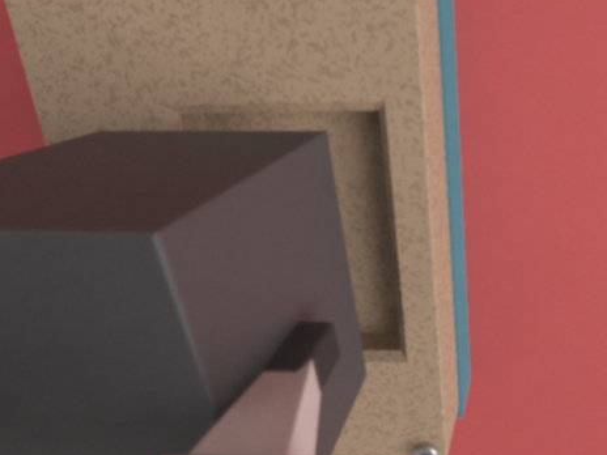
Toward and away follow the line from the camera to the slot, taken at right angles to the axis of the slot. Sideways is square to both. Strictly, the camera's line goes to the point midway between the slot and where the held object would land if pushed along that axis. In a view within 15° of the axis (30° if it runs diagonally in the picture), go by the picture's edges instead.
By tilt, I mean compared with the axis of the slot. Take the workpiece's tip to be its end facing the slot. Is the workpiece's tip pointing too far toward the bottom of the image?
No
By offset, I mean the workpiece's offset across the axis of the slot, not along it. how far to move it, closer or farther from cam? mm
closer, 4 mm
